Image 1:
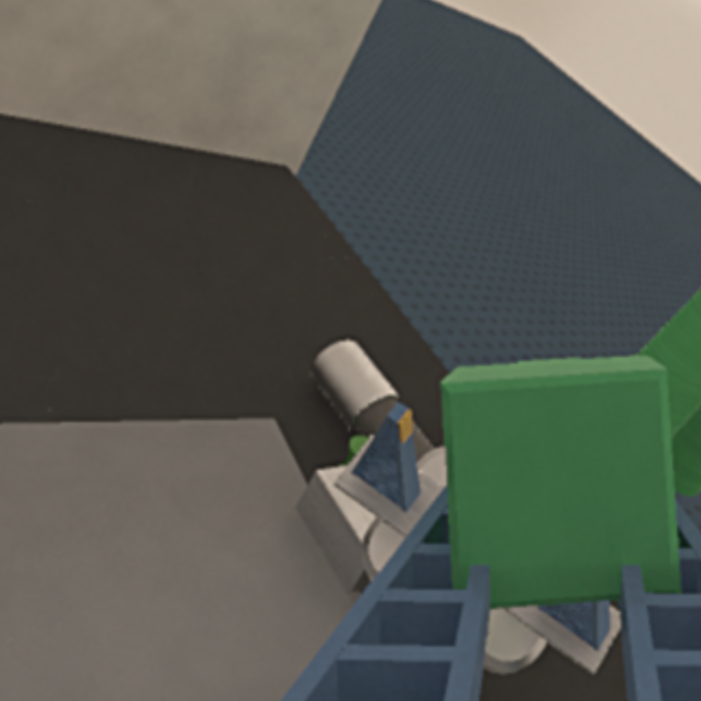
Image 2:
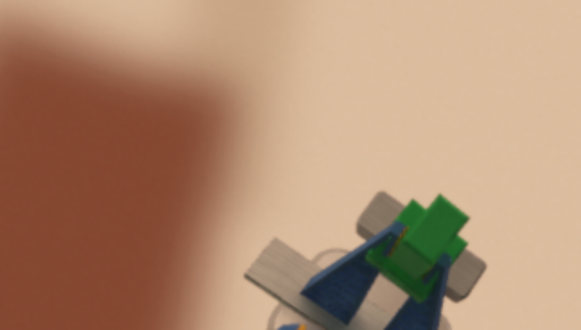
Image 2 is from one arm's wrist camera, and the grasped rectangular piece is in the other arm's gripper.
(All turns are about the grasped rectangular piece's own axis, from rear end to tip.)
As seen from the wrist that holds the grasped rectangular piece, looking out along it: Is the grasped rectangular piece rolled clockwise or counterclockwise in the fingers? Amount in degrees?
Counterclockwise, 5 deg
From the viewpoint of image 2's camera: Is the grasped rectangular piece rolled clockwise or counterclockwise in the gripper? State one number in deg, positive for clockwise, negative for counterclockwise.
5
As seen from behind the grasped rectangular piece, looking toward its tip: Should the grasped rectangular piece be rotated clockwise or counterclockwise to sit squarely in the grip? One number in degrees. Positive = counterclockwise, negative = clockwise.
-5
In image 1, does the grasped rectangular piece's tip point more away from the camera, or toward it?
Away
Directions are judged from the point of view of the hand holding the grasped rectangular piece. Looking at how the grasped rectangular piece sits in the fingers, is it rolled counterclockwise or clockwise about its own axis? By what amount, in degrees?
Counterclockwise, 5 deg
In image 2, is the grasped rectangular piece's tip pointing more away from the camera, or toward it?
Toward
